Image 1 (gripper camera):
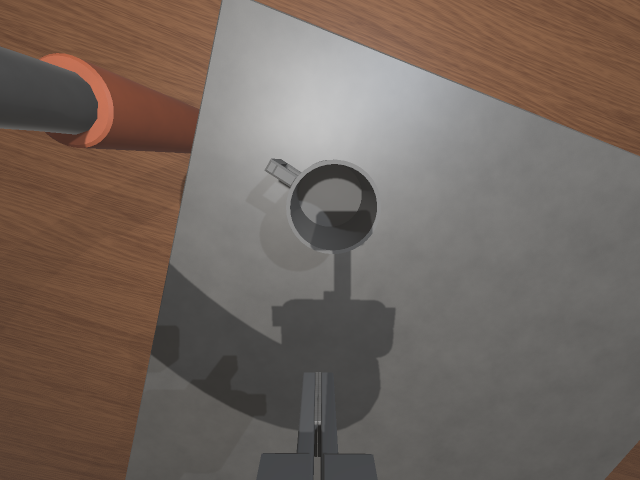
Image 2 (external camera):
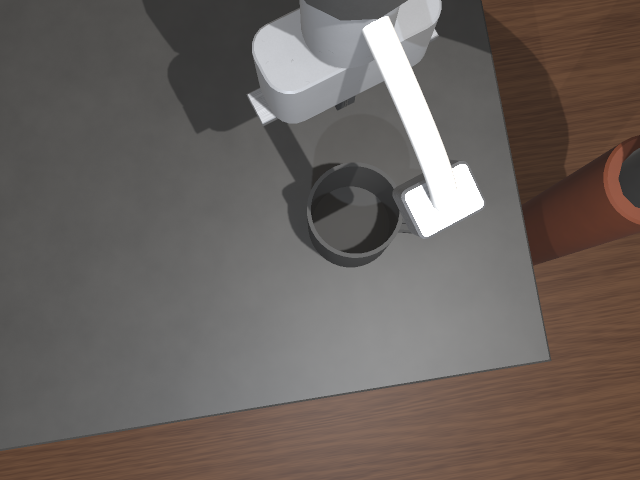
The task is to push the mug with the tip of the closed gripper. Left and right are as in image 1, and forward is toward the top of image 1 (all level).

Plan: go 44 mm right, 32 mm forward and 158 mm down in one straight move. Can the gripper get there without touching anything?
No.
